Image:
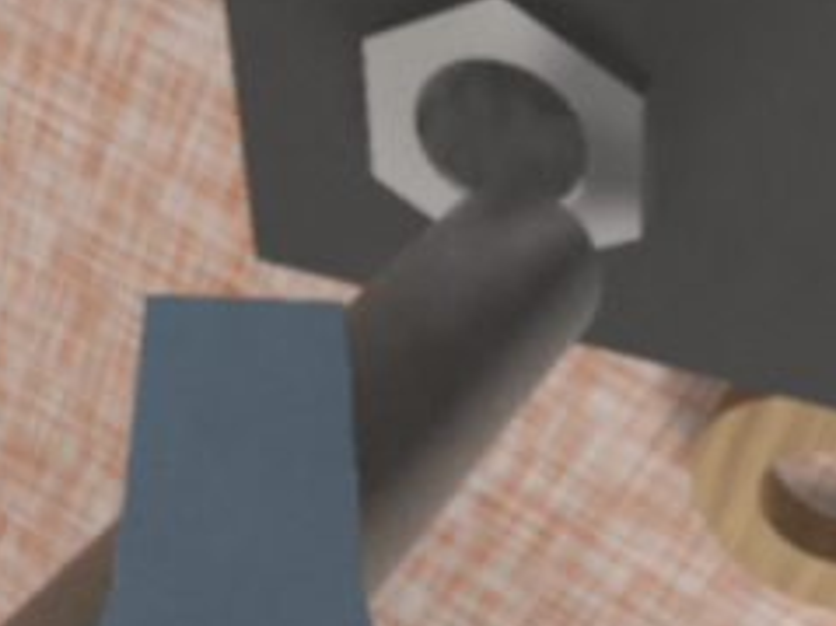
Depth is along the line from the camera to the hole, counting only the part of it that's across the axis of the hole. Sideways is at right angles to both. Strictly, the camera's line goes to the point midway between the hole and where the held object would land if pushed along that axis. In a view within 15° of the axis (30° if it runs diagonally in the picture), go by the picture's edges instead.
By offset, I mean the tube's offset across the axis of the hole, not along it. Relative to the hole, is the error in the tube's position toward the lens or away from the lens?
Away from the lens

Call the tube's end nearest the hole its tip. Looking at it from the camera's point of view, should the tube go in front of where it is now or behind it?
front

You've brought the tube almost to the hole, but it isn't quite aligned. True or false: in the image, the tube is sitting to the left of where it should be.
False

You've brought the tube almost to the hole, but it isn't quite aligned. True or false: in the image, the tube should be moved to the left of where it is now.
True

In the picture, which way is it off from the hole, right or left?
right

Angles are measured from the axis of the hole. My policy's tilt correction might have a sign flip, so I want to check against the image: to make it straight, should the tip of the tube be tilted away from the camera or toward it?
The tip should be tilted toward the camera.

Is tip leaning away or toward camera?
away

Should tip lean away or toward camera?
toward
